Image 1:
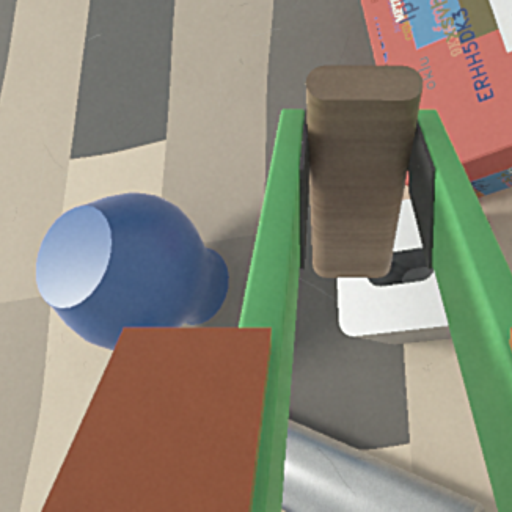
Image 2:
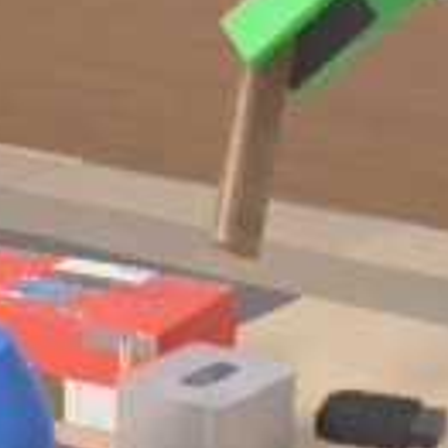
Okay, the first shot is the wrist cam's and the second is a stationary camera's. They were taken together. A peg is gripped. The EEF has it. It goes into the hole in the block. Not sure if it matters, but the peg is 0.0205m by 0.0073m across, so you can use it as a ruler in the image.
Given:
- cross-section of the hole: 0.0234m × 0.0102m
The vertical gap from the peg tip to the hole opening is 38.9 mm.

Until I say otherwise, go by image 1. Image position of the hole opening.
(399, 267)
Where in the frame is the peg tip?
(351, 264)
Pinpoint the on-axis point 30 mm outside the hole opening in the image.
(356, 249)
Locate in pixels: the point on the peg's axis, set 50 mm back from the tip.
(357, 177)
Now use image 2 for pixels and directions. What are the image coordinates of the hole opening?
(209, 374)
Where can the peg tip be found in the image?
(234, 250)
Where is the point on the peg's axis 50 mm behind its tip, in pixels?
(262, 85)
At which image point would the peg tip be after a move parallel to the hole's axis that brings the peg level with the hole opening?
(231, 376)
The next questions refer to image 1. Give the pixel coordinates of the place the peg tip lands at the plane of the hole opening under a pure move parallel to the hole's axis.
(409, 285)
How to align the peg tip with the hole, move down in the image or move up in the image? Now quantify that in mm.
Up, 4.0 mm
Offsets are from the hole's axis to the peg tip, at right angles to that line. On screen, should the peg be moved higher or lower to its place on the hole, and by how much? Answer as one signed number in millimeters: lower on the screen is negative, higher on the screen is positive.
+4.0 mm
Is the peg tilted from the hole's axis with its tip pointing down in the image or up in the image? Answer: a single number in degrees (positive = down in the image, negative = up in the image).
20
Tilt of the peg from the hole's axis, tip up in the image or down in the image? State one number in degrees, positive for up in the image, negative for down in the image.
-20
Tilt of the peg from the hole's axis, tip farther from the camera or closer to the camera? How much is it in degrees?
Farther, 22 degrees
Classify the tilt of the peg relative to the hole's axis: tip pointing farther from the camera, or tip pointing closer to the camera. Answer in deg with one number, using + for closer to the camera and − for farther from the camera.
-22
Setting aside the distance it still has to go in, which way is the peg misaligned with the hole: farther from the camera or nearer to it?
Nearer
